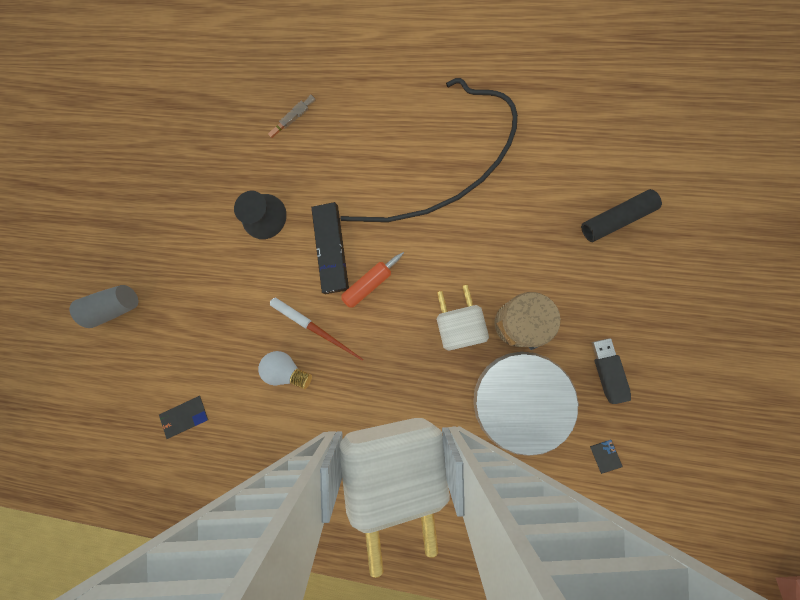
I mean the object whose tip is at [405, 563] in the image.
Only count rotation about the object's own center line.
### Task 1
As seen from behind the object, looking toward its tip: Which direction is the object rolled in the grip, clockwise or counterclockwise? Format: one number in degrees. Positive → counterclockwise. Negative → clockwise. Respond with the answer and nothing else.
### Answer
17
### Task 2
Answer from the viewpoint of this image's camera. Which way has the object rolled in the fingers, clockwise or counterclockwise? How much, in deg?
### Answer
Counterclockwise, 17 deg
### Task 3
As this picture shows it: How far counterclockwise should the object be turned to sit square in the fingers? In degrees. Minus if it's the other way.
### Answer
-17
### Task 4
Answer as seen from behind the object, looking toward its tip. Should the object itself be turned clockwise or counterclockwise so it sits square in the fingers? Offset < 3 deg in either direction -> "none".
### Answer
Clockwise
